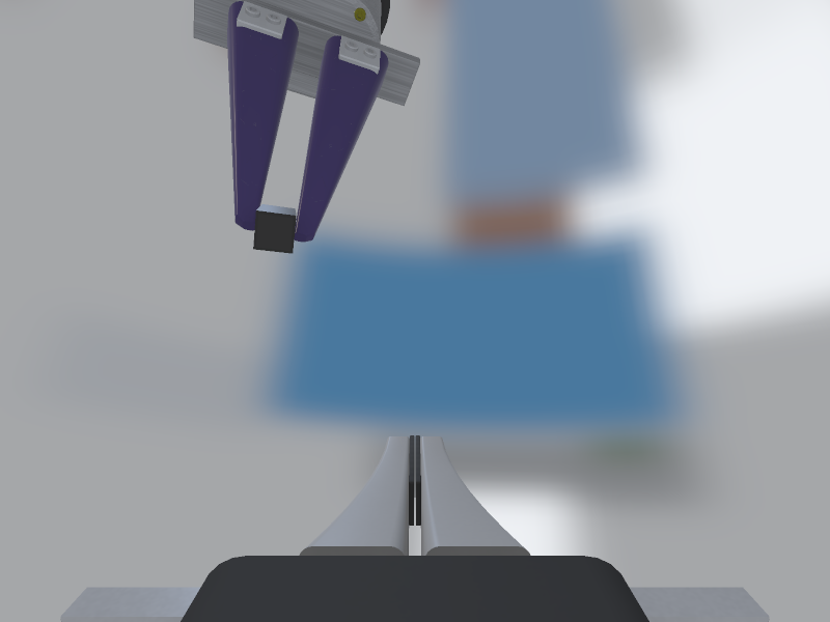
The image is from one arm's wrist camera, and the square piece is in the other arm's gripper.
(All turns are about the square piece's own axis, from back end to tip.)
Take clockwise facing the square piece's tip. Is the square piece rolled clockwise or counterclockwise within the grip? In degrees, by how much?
counterclockwise, 6 degrees

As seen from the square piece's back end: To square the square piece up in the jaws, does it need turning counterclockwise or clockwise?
counterclockwise
